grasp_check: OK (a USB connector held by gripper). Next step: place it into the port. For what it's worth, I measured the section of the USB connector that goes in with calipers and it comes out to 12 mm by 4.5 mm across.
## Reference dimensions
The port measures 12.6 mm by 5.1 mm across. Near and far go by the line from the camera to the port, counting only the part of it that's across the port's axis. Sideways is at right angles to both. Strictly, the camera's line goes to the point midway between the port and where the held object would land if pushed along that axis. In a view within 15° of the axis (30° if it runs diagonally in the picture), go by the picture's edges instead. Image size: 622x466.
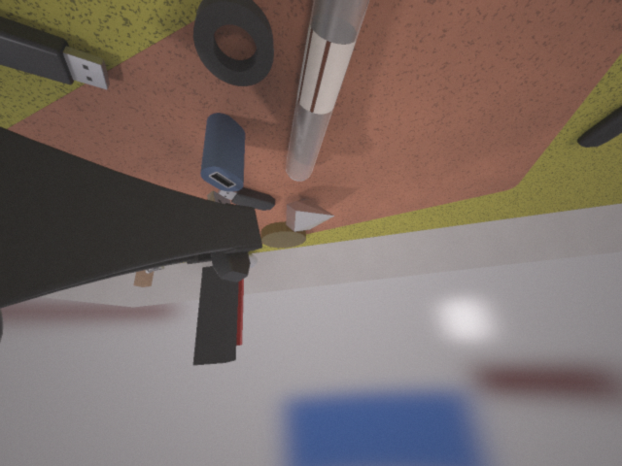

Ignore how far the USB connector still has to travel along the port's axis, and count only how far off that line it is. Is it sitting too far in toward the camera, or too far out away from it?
Too far out away from it
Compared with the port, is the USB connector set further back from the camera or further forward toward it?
Further back
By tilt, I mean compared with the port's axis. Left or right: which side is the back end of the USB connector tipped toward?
Right
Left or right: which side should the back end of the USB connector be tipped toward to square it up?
Left
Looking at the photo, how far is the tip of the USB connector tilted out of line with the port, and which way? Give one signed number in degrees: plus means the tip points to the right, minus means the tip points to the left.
-11°
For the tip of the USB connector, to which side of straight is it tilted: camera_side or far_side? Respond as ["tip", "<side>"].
["tip", "far_side"]
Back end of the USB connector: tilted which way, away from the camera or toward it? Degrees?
Toward the camera, 13°
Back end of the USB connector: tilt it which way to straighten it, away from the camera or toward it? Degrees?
Away from the camera, 13°
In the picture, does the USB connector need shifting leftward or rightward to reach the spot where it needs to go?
It needs shifting rightward.
